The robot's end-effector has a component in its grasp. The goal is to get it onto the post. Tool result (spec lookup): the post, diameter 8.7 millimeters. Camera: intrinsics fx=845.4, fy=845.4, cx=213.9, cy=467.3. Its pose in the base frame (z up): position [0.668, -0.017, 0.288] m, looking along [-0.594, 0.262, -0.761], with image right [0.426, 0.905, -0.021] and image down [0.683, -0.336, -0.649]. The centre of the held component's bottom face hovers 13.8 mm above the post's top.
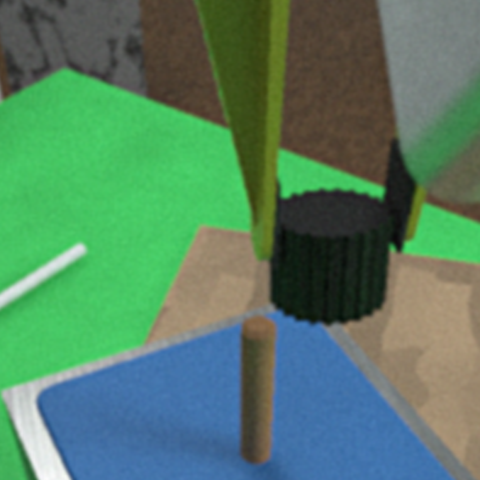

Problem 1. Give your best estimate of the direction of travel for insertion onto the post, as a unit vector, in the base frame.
[0.00, 0.00, -1.00]
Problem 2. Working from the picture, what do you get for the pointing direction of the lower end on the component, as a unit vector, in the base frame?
[0.17, -0.06, -0.98]
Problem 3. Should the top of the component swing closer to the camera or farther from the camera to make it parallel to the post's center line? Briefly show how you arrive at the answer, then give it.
If it were straight, the component would be seen about 52° from end-on
It's seen about 62° from end-on
Its top leans 62 - 52 = 10° farther from the camera, so its lower end points closer to the camera
Answer: closer
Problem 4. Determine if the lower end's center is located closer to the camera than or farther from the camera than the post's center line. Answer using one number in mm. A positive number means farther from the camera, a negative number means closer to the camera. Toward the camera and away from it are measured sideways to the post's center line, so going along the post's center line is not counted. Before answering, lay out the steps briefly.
Lower end at [327, 296], post at [258, 323]
Gap along the axis ≈ 13.8 mm
Pushed straight on, it lands at [322, 344]
Its miss has a component of 17.6 px closer to the camera
Scale that way ≈ 2.78 px/mm
Offset = 17.6 / 2.78 = 6.3 mm
Answer: -6.3
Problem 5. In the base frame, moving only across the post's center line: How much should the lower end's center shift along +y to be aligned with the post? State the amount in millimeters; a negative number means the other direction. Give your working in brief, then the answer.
Move right ≈ -15.3 mm, along [0.51, 0.86, 0.00]
Move farther from the camera ≈ 6.3 mm, along [-0.86, 0.51, 0.00]
y: -15.3 × 0.86 + 6.3 × 0.51 = -9.9 mm
Answer: -9.9
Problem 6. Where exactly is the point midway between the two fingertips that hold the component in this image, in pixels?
[329, 245]
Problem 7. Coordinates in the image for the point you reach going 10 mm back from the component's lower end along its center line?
[329, 254]
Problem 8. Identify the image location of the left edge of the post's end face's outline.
[246, 322]
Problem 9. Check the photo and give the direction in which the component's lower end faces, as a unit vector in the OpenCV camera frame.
[0.04, 0.77, 0.63]
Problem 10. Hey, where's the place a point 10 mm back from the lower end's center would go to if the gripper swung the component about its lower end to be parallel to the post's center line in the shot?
[330, 259]
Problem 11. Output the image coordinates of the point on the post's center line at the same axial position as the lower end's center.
[259, 276]
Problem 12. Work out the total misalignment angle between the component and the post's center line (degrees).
10
